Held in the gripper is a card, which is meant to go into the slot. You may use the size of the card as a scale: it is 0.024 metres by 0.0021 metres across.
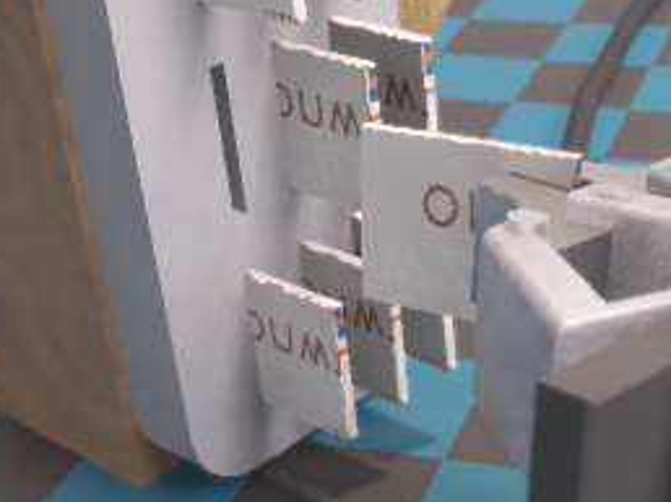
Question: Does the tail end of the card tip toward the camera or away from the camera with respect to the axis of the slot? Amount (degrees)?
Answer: Away, 6.9 deg
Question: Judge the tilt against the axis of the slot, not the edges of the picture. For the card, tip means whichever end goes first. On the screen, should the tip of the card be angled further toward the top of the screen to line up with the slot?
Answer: Yes
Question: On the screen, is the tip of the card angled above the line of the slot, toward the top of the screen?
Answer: No
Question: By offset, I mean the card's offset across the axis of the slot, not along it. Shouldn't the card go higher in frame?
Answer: Yes
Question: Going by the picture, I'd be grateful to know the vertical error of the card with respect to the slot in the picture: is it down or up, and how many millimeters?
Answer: Down, 3 mm
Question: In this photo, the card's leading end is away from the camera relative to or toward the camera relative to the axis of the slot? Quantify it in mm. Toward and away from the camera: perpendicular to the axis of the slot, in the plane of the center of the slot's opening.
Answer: Toward, 3 mm
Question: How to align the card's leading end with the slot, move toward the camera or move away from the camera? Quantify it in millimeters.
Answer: Away, 3 mm
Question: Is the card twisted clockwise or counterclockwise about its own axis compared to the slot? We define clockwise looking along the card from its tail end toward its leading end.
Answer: Clockwise
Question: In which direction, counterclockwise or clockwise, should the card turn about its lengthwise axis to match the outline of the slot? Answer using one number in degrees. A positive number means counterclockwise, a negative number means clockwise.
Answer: 10.4
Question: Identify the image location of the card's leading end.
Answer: [364, 211]
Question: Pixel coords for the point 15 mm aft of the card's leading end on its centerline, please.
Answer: [459, 229]
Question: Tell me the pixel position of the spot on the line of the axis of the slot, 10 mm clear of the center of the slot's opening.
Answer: [275, 158]
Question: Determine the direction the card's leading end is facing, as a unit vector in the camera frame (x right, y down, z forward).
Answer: [-0.87, -0.19, 0.46]
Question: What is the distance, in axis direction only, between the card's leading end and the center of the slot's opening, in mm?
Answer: 32 mm
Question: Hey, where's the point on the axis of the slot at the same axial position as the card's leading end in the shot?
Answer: [385, 193]
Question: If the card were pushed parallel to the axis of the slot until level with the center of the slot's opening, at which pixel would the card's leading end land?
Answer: [208, 159]
